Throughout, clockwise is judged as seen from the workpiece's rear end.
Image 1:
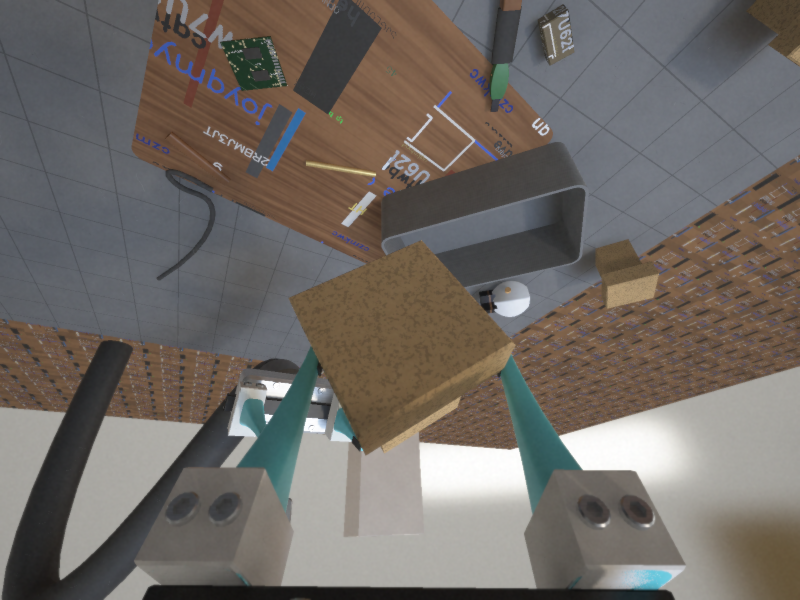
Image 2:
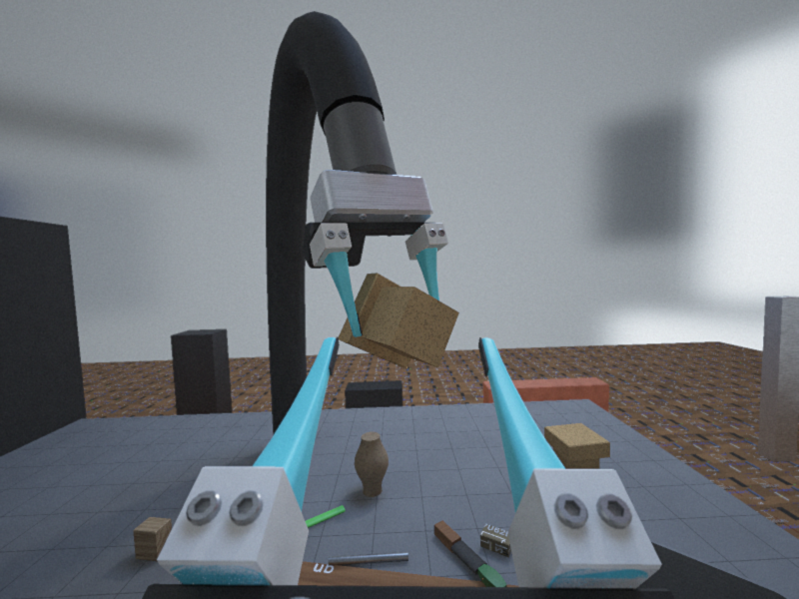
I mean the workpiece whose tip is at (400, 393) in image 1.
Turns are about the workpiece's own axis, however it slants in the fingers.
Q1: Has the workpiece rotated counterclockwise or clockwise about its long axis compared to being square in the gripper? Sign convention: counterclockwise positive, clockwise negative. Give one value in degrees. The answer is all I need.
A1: 32
